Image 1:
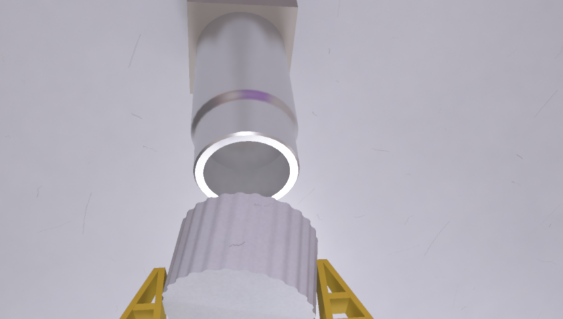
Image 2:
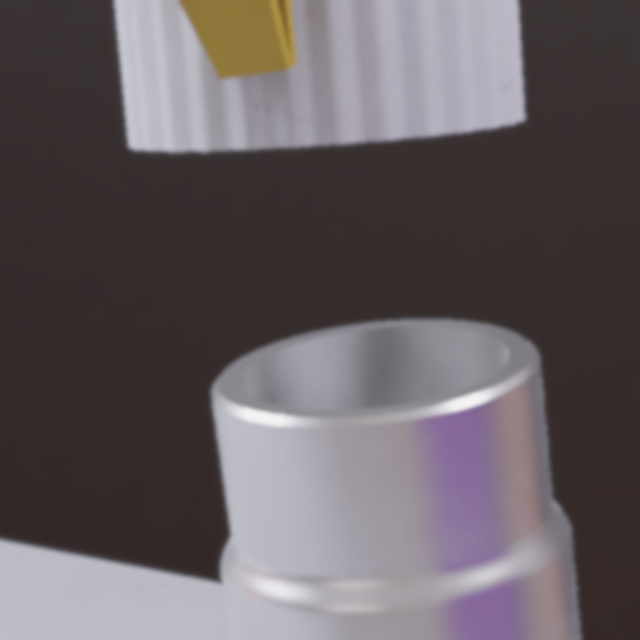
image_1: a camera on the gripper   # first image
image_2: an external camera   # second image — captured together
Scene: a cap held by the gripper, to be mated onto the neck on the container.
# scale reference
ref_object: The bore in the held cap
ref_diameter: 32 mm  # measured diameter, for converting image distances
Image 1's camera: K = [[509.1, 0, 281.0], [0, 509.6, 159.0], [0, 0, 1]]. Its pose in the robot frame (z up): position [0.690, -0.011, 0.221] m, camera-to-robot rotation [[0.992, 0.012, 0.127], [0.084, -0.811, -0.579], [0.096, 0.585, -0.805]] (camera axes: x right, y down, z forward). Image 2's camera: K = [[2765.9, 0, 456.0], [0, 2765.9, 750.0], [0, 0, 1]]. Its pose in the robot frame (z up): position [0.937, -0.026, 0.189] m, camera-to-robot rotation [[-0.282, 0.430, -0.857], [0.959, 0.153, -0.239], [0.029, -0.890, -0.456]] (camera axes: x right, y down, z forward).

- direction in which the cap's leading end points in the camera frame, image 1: [0.07, -0.69, 0.72]
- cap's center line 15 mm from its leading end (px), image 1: (241, 288)
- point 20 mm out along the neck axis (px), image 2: (350, 157)

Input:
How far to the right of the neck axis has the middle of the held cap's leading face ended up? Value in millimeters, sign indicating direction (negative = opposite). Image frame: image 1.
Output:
-0.3
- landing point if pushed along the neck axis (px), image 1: (246, 178)
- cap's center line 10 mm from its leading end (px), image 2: (318, 19)

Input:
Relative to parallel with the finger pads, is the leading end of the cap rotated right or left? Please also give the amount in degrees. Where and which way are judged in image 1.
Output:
right, 9°
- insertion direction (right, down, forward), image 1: [-0.08, -0.69, 0.72]
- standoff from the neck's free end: 22.4 mm
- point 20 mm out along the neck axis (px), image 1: (249, 227)
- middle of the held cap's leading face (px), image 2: (327, 131)

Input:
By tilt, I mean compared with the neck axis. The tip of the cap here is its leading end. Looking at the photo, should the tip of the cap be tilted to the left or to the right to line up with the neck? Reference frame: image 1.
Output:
To the left.

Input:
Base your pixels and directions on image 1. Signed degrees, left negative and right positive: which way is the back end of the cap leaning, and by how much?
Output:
-9°
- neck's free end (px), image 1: (247, 173)
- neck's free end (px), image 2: (374, 366)
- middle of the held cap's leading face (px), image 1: (249, 239)

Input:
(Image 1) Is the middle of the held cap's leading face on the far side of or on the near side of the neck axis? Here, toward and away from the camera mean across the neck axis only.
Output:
far side

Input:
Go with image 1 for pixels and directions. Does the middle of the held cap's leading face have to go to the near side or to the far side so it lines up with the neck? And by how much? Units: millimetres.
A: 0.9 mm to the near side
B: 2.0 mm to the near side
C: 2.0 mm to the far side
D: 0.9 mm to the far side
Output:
B
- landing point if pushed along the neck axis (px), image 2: (355, 366)

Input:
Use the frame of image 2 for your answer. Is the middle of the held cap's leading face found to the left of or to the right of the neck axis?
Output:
left

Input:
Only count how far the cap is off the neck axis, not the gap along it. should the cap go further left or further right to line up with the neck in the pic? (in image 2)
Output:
further right

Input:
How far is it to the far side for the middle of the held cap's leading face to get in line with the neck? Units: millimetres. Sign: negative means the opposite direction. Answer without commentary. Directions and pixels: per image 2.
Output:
-0.8

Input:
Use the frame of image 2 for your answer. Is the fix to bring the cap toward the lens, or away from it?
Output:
Toward the lens, 0.8 mm.
